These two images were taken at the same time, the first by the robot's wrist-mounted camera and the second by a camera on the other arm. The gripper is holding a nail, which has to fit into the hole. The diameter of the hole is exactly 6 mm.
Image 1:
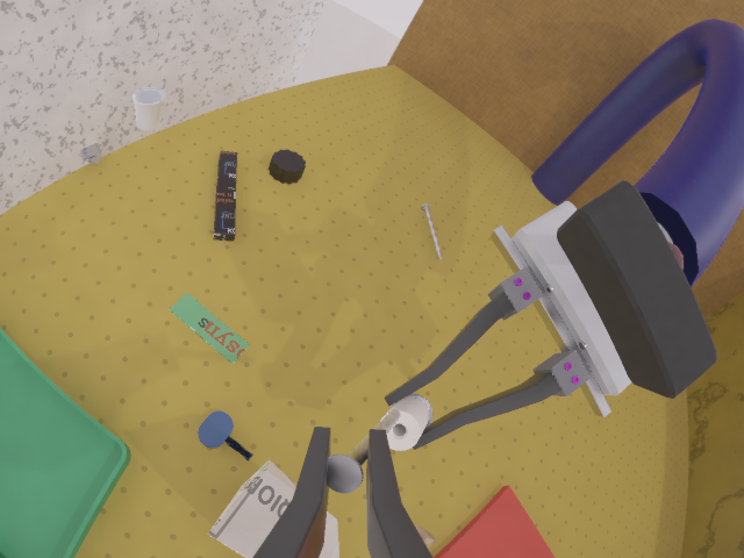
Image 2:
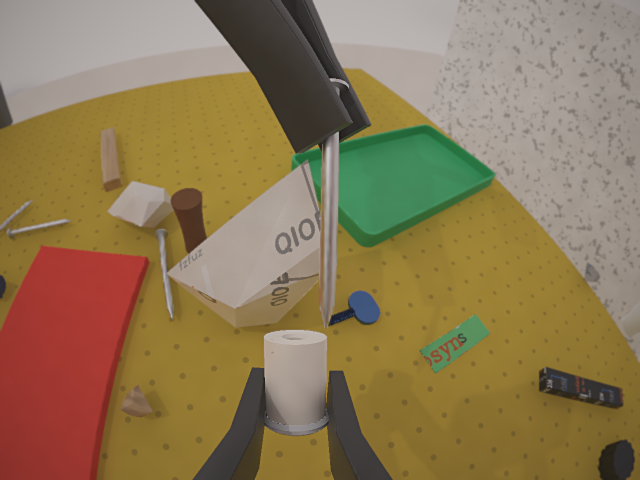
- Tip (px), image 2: [326, 328]
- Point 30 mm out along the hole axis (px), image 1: [379, 457]
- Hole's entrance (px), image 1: [398, 431]
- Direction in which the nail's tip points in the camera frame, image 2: [-0.03, 1.00, -0.01]
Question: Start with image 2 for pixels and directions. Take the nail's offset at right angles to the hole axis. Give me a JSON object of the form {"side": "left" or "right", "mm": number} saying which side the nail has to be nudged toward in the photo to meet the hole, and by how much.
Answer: {"side": "left", "mm": 8.8}
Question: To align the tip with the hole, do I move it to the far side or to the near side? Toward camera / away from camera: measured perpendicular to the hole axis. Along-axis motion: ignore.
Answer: Far side
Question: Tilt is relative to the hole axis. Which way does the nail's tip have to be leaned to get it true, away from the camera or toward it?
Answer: Toward
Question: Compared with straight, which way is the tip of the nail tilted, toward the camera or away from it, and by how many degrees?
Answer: Away from the camera, 3°
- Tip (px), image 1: [398, 411]
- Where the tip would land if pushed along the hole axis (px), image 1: [400, 408]
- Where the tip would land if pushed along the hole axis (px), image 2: [325, 341]
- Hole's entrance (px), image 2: [295, 336]
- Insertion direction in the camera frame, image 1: [0.32, 0.07, 0.95]
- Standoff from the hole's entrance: 3.9 mm
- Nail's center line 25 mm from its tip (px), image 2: [328, 237]
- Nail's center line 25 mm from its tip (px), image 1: [384, 426]
